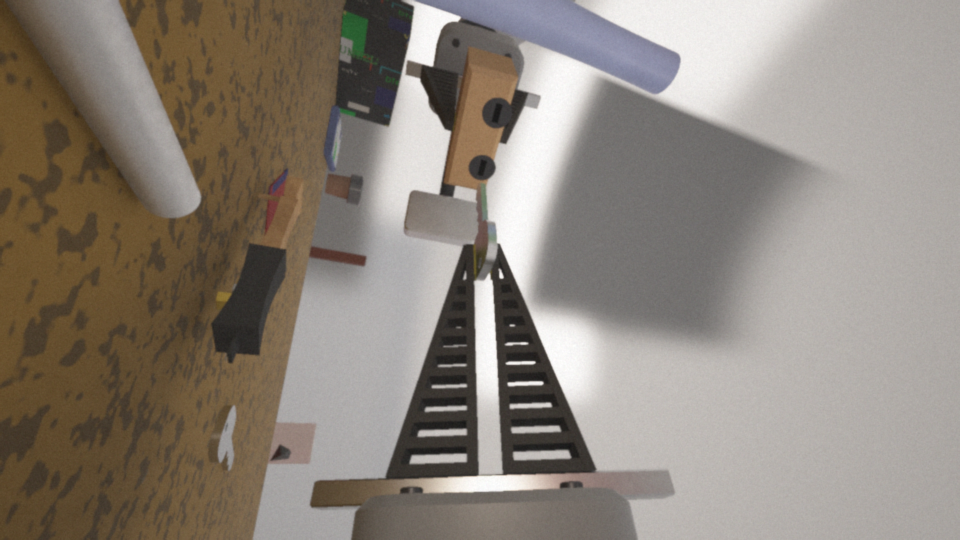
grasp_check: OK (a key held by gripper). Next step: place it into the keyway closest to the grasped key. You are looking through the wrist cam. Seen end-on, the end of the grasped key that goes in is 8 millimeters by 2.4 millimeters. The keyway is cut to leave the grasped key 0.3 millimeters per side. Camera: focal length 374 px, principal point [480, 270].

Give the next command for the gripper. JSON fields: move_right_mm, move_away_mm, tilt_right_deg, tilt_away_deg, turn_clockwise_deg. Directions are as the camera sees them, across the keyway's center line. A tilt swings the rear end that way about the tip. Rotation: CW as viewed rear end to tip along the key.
{"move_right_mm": 1.4, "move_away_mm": 4.2, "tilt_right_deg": 0, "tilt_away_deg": -10, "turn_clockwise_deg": -3}
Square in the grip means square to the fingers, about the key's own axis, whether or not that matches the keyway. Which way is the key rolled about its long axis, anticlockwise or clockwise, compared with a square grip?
clockwise
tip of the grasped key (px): [480, 185]
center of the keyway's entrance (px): [482, 167]
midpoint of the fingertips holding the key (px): [482, 247]
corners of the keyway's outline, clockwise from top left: [481, 159], [487, 160], [482, 176], [477, 174]
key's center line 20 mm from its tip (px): [481, 216]
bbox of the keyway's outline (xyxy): [477, 159, 487, 176]
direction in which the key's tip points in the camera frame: [-0.03, -0.78, 0.62]
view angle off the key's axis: 39°
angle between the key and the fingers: 2°
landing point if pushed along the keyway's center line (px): [479, 160]
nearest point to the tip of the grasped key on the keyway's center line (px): [483, 193]
